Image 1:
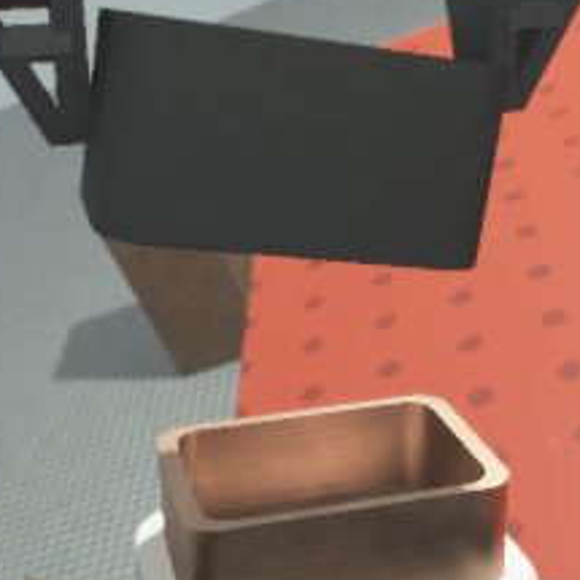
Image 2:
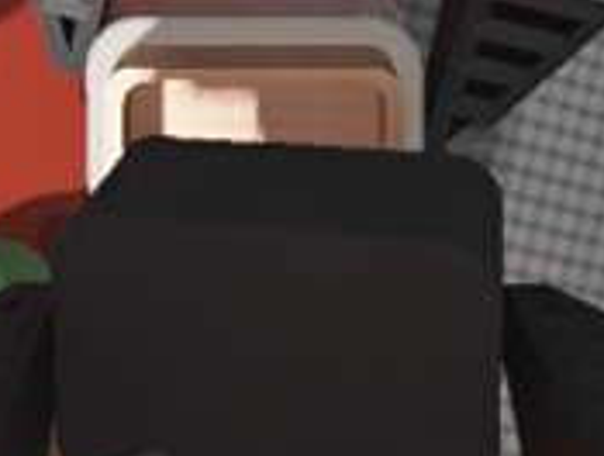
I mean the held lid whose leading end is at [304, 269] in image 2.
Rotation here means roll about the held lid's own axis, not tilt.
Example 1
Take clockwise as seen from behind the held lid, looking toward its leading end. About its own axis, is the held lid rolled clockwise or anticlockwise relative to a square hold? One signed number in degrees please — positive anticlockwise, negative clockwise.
0
